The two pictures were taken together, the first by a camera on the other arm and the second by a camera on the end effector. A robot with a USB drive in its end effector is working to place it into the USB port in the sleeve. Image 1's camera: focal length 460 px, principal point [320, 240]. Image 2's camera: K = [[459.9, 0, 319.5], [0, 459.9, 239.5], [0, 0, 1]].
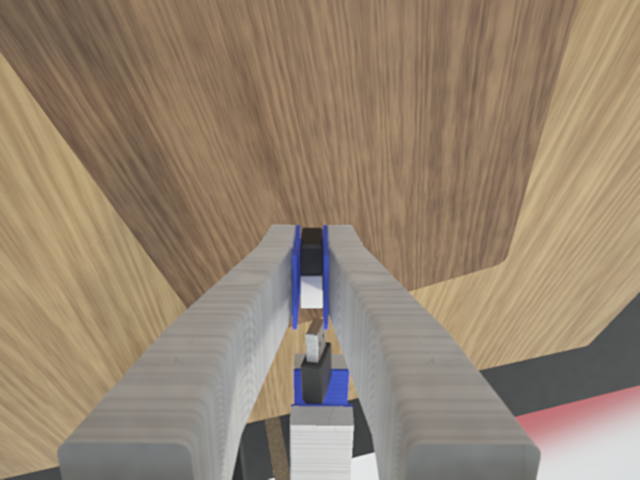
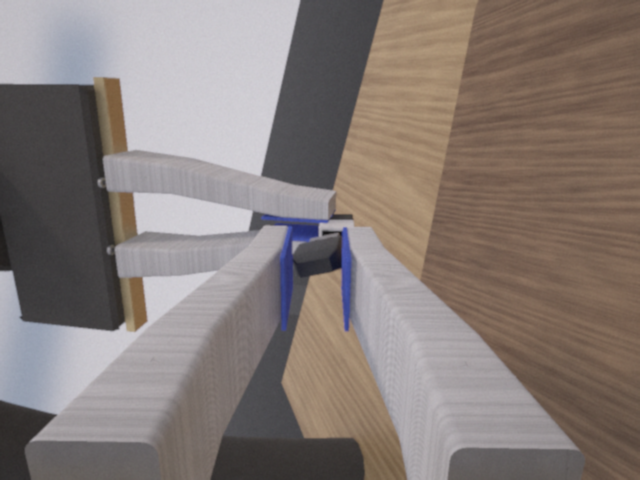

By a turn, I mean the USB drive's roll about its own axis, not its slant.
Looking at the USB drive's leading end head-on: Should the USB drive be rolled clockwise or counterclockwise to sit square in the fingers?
Counterclockwise
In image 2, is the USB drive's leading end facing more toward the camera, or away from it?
Away
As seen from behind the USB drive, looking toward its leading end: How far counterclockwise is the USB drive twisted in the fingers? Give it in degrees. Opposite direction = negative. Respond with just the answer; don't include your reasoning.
14
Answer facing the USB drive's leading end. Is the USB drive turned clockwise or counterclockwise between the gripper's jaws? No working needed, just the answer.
Clockwise
